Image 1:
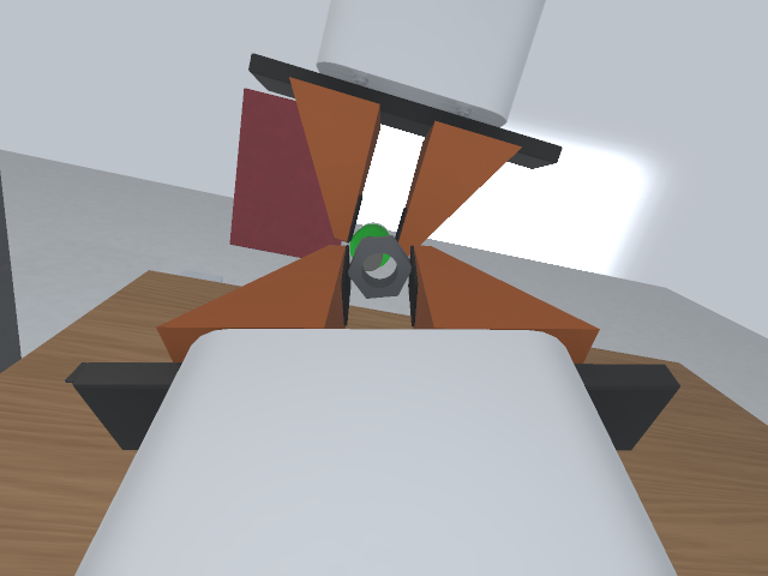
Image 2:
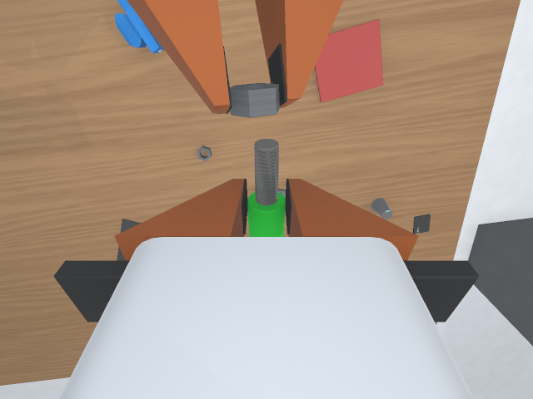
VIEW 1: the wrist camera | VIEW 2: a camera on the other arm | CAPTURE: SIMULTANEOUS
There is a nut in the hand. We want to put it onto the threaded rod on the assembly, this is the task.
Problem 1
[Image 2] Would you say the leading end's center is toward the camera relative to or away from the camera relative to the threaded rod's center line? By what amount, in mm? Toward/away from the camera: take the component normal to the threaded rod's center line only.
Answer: toward, 1.0 mm
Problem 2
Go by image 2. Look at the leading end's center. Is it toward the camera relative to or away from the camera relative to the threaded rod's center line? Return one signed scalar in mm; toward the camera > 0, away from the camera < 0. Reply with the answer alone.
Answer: 1.0
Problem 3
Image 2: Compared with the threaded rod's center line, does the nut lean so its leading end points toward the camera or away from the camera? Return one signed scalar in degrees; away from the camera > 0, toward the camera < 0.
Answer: -7
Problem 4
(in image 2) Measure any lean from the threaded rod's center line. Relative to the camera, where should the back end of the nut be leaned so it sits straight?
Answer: Toward the camera
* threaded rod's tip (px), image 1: x=368, y=257
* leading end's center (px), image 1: x=379, y=262
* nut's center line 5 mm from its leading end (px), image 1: x=379, y=267
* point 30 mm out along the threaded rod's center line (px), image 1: x=363, y=272
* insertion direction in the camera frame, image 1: [0.00, -0.21, 0.98]
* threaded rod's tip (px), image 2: x=266, y=143
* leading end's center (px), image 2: x=255, y=112
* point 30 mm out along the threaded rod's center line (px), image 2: x=266, y=56
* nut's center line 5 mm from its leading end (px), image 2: x=254, y=97
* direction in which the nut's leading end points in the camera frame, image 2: [0.04, 0.87, 0.49]
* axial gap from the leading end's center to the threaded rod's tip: 12.5 mm
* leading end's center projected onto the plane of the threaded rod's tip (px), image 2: x=256, y=144
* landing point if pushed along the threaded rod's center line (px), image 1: x=380, y=257
